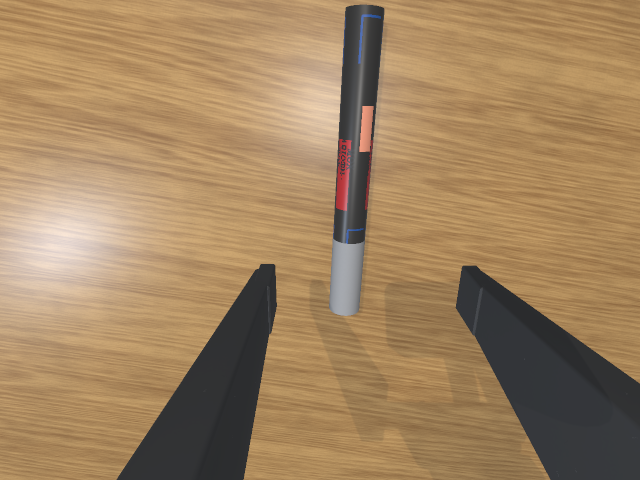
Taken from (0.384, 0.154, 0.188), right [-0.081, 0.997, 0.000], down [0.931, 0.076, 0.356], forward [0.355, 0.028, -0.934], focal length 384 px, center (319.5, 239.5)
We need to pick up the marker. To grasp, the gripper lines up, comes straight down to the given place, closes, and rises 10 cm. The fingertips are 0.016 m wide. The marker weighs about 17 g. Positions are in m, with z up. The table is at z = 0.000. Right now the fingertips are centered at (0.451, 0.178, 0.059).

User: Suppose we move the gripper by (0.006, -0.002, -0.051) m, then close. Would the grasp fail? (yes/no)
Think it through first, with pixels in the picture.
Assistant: Open fingertips: (283, 248) and (419, 249)
Their height above the table: 0.008 m
Way in: clear.
The fingers overlap it by 0.009 m from their tips.
Width at the pads: 0.015 m
Once gripped, the pads press on it about 5° from head-on.
Weight: about 17 g
Center of mass: (353, 179), 0.034 m horizontally from the middle of where it's gripped
The pads can hold that.
Answer: no

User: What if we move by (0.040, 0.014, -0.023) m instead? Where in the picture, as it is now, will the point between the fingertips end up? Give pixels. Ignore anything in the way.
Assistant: (381, 340)

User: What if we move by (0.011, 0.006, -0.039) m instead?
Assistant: (367, 270)

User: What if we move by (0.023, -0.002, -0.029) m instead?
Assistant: (349, 300)
